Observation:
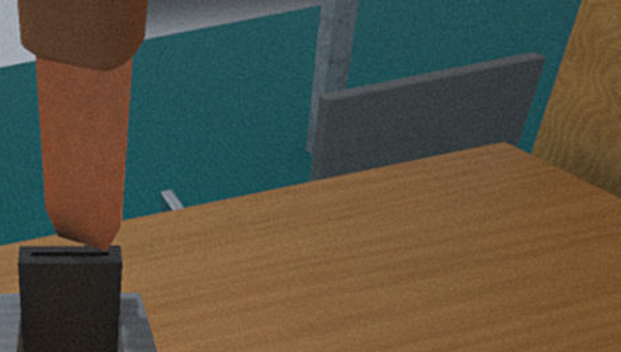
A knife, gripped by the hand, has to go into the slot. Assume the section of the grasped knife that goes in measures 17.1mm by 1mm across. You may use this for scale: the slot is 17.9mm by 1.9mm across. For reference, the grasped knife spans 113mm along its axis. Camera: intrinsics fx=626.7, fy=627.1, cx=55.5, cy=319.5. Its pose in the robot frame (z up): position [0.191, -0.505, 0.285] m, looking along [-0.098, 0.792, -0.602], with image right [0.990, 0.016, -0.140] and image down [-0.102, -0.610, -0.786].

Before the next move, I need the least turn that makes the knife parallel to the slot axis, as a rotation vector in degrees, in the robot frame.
[-15, 1, 2]
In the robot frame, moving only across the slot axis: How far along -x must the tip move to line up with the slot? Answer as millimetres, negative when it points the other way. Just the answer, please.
3
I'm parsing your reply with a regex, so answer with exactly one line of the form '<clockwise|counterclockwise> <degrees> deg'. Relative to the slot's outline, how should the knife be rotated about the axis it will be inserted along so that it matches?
counterclockwise 23 deg
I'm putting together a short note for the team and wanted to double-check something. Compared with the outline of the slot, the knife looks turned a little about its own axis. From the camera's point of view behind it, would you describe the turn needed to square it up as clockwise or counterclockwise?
Counterclockwise
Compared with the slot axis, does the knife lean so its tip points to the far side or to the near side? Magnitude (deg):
15 degrees to the far side
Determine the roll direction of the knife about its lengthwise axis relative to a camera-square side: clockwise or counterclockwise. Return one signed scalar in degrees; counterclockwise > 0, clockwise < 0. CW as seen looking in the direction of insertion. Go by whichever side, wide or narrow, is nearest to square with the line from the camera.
-22
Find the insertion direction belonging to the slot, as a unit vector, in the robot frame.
[-0.12, 0.00, -0.99]
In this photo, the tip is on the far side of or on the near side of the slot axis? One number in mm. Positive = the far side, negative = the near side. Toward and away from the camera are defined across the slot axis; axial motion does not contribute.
-1
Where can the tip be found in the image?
(82, 243)
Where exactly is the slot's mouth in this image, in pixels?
(69, 254)
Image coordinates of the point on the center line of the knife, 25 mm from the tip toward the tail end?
(82, 152)
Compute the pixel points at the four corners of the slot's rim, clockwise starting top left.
(31, 252), (108, 251), (109, 256), (30, 256)
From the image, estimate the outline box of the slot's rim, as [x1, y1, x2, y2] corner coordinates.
[30, 251, 109, 256]
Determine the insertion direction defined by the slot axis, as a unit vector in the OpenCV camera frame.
[0.02, 0.79, 0.61]
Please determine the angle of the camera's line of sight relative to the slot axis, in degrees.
58
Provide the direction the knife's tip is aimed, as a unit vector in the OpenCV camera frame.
[0.04, 0.60, 0.80]
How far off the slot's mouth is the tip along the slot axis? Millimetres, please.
3 mm
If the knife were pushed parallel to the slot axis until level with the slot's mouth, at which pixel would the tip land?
(82, 255)
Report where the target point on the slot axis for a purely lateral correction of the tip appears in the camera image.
(69, 241)
